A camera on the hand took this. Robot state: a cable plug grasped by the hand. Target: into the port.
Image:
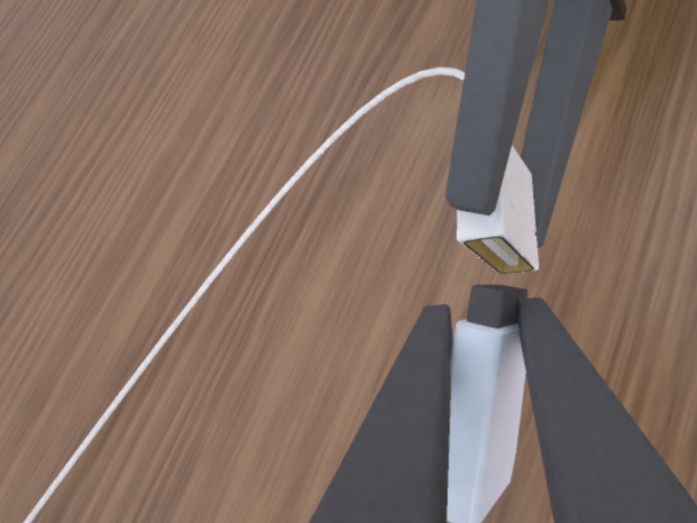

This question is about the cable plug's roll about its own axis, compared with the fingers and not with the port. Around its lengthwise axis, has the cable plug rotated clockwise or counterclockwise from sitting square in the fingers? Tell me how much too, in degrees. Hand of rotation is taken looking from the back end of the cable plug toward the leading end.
counterclockwise, 18°
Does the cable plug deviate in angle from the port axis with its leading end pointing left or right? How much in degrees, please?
right, 11°
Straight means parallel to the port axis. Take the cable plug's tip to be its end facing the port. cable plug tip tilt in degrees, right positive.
11
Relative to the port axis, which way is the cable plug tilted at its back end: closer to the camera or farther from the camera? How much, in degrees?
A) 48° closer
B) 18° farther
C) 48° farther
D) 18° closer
B
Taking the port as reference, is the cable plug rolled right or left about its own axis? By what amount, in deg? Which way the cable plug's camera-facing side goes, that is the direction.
right, 4°
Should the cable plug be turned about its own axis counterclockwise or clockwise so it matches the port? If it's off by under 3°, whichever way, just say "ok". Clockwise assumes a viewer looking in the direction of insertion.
counterclockwise
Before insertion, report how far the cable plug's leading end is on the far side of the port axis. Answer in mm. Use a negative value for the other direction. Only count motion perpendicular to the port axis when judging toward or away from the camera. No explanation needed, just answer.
6.0
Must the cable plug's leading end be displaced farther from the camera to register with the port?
no
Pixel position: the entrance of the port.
[501, 256]
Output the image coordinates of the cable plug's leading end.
[502, 287]
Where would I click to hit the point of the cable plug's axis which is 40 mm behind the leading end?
[476, 475]
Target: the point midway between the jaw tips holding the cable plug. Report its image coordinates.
[484, 318]
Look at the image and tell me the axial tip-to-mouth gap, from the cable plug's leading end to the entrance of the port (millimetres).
5.5 mm
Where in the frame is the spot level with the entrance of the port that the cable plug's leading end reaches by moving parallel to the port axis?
[501, 264]
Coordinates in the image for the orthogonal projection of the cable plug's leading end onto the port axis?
[501, 280]
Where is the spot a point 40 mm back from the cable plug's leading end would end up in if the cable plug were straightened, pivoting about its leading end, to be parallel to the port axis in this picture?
[510, 494]
